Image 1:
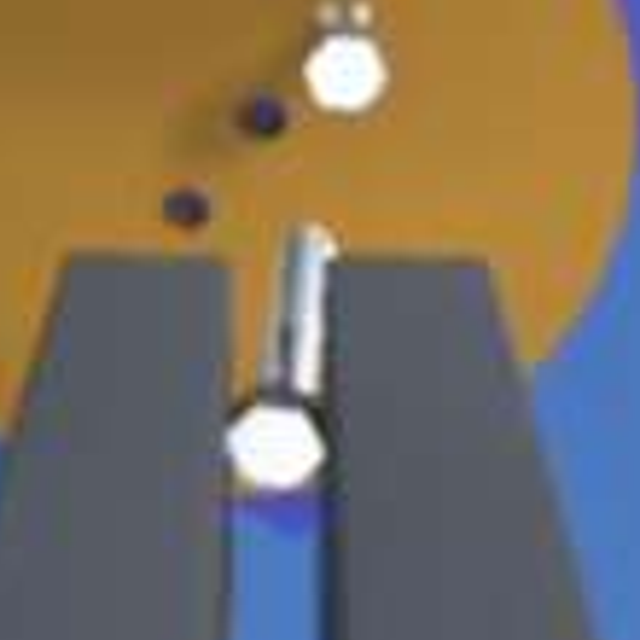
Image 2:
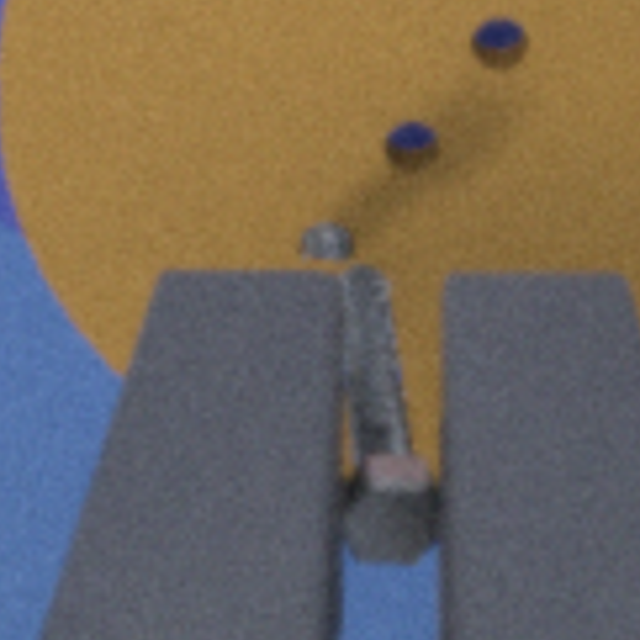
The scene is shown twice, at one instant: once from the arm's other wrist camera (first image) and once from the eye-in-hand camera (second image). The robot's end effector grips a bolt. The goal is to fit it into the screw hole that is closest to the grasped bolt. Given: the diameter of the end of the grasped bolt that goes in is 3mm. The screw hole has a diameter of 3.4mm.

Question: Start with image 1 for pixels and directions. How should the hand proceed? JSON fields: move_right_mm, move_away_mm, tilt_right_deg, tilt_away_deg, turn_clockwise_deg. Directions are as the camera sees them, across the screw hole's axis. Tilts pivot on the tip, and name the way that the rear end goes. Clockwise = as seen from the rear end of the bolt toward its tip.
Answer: {"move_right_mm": -2.8, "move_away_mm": -0.2, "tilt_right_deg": 5, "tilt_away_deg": 1, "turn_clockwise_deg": 0}
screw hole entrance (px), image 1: (262,118)
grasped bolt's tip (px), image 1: (306,247)
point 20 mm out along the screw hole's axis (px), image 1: (258,263)
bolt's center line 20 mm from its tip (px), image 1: (276,428)
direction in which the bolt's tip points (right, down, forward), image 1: [0.06, -0.38, 0.92]
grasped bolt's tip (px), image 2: (360,286)
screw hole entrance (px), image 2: (411,147)
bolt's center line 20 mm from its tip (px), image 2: (389,504)
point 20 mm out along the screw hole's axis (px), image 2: (412,312)
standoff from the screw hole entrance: 18 mm
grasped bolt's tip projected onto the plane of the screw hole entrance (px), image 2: (365,144)
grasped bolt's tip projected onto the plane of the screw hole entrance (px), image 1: (304,122)
